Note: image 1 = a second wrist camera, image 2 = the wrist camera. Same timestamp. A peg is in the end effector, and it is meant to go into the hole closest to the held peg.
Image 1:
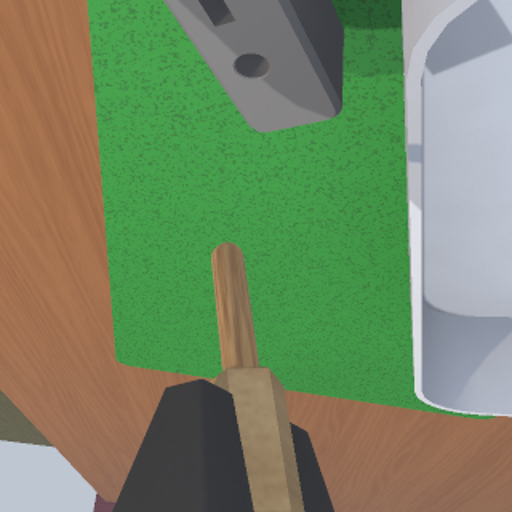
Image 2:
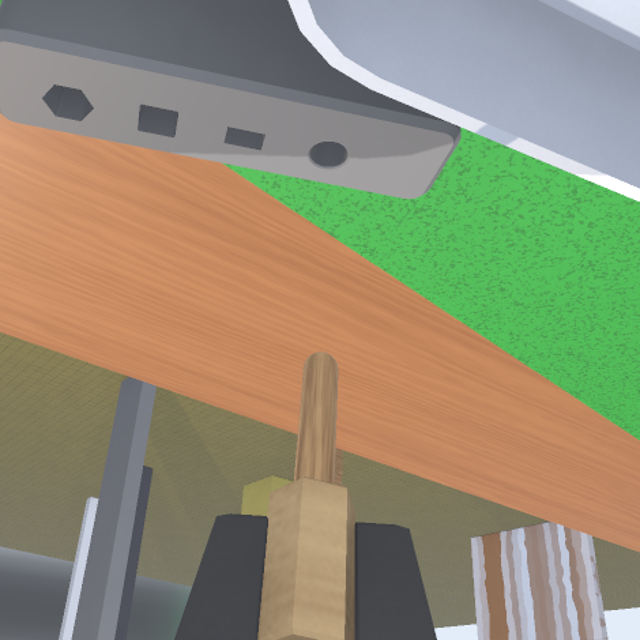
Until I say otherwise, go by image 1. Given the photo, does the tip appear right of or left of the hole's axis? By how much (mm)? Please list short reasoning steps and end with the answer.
Tip at [226, 246], hole at [251, 67]
Gap along the axis ≈ 42.9 mm
Pushed straight in, it lands at [247, 69]
Its miss has a component of 3.7 px left
Scale that way ≈ 4.73 px/mm
Offset = 3.7 / 4.73 = 0.8 mm
So: Left, 0.8 mm
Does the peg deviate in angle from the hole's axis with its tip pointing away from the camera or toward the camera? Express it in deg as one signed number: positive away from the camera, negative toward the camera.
12
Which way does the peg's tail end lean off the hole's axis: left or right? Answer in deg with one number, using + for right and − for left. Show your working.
Tip at [226, 246]
30 mm back along its center line: [245, 403]
If it were straight, that would be at [204, 417]
The difference has a component of 37.6 px right
At about 6.65 px/mm, that's 37.6 / 6.65 = 5.7 mm
Its tail end leans asin(5.7 / 30) = 11° that way, so its tip points left
So: 11
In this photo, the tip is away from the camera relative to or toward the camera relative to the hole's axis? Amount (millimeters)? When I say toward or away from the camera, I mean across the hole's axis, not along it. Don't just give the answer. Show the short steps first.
Image 1: tip at [226, 246], hole at [251, 67]
Image 2: tip at [321, 356], hole at [328, 155]
Let g be the gap along the axis, d the offset away from image 1's camera, and s the offset to the right in image 1
s ≈ -0.8 mm
In image 1 it looks 31.8 mm out along the axis: 0.73 g + 0.69 d = 31.8
In image 2 it looks 0.1 mm across the axis (right is positive): 0.73 d + 0.68 s = 0.1
Solving: g = 42.7 mm, d = 0.9 mm
So: Away, 0.9 mm
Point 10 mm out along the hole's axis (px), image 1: [247, 103]
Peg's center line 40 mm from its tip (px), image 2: [307, 593]
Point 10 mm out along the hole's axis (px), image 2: [327, 196]
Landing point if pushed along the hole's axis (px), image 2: [329, 159]
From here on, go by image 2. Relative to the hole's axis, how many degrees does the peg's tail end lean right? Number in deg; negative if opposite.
-1
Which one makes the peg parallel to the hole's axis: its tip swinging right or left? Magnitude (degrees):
Left, 1°
